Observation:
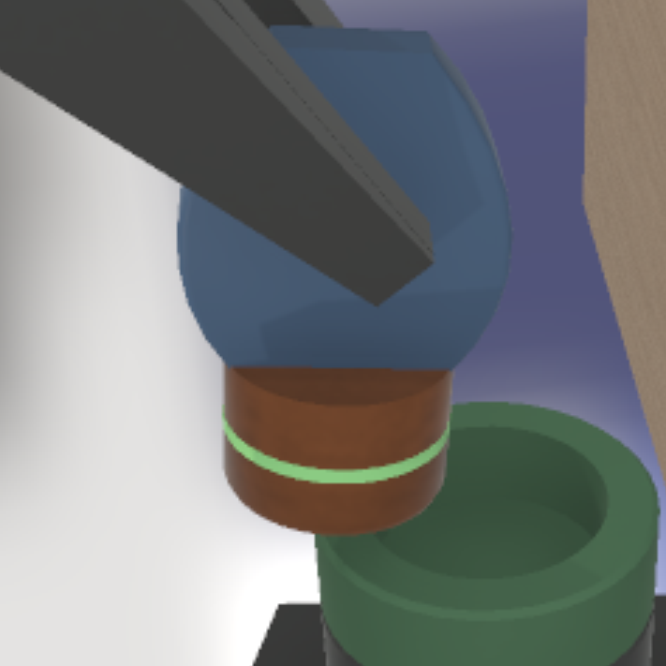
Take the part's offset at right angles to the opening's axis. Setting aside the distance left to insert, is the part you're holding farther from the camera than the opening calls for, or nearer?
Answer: Nearer
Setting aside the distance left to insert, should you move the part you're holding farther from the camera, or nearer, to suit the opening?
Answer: Farther
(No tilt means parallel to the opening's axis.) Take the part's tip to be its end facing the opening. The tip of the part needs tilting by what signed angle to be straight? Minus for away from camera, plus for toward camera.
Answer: -4°
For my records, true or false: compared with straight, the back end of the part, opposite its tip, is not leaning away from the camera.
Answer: False
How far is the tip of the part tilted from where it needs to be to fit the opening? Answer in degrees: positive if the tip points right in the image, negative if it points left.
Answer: -6°
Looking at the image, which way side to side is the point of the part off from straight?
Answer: Left
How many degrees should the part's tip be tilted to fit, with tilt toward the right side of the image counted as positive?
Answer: 6°
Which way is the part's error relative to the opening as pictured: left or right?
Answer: Left
